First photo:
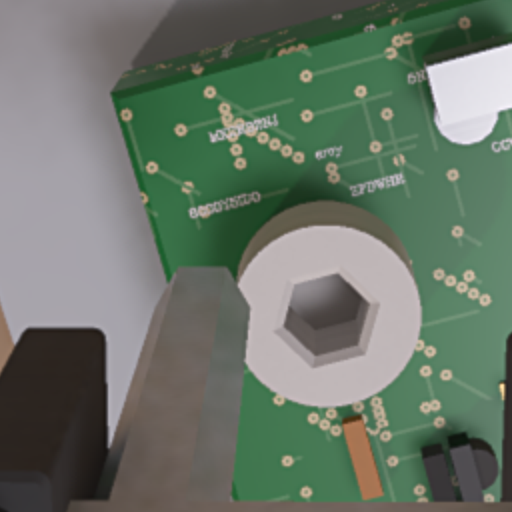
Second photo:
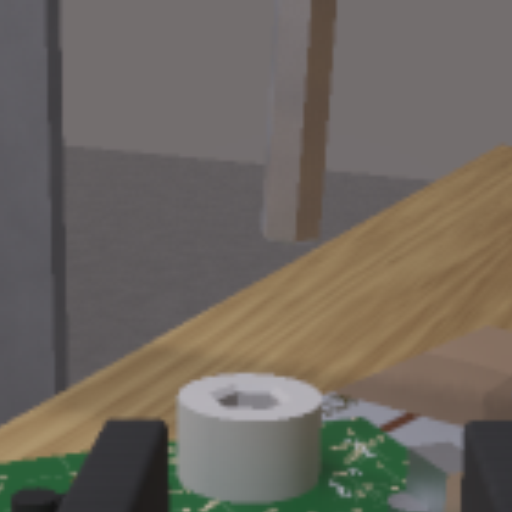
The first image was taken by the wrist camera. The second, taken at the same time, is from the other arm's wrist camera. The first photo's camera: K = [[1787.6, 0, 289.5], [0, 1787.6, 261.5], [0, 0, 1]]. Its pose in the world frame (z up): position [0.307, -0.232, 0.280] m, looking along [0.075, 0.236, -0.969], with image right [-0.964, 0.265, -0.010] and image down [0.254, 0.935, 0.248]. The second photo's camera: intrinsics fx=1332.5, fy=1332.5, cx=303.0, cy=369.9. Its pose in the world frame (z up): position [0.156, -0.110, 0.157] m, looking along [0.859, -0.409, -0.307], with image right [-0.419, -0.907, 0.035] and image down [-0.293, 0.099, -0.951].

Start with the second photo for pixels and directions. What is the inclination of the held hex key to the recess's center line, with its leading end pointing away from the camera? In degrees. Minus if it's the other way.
0

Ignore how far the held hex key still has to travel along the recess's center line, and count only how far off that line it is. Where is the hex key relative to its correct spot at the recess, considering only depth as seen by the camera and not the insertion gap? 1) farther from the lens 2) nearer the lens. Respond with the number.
1

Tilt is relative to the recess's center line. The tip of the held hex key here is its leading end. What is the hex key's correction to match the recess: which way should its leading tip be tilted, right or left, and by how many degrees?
Right, 2 degrees

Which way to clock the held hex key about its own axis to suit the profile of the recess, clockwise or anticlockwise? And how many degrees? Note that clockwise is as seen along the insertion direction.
Anticlockwise, 16°

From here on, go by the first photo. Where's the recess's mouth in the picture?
(326, 317)

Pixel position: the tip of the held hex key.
(203, 305)

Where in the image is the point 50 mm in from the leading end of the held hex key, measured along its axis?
(165, 482)

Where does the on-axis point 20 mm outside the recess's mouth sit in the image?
(328, 375)

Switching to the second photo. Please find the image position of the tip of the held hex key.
(289, 238)

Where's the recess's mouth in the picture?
(250, 396)

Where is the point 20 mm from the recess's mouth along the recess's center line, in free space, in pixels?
(253, 257)

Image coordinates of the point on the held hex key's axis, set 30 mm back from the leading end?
(303, 25)

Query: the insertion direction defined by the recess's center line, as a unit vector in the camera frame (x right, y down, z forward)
[-0.03, 0.95, 0.31]

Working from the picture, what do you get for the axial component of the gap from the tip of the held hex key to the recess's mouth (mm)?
20 mm

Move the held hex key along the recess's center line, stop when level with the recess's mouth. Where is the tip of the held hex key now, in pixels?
(285, 369)

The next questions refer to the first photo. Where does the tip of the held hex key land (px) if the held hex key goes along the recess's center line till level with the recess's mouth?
(214, 254)

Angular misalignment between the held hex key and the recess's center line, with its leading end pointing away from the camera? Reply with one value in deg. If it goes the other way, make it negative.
2

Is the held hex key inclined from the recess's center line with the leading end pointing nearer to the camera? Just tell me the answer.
No
